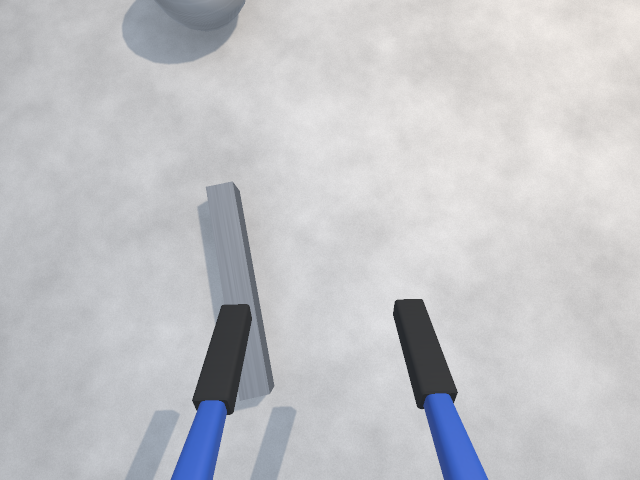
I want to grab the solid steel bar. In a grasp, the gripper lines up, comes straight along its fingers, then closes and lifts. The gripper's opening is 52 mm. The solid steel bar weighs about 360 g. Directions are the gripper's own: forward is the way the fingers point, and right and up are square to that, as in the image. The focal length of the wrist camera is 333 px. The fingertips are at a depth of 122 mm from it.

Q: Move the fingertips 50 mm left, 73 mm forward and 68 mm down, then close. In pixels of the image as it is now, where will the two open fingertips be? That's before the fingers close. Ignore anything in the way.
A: [207, 303] and [286, 301]

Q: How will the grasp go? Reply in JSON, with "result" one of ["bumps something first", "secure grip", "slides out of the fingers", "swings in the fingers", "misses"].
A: {"result": "secure grip"}
